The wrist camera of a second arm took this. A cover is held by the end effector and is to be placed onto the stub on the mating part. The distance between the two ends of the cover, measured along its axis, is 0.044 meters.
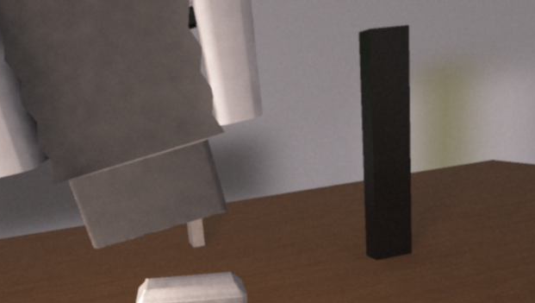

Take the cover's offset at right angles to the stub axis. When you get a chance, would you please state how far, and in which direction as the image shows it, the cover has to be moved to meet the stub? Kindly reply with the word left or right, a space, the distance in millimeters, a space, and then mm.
right 4 mm

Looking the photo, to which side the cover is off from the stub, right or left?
Left

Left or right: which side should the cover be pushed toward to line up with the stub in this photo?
right

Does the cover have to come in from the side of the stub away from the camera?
Yes

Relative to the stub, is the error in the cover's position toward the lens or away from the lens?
Away from the lens

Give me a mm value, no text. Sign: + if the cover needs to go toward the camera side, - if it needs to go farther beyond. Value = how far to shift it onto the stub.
4

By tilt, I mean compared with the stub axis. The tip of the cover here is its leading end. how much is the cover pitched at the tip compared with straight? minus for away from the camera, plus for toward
-4°

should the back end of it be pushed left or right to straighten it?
right

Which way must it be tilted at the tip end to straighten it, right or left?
left

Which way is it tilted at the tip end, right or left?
right
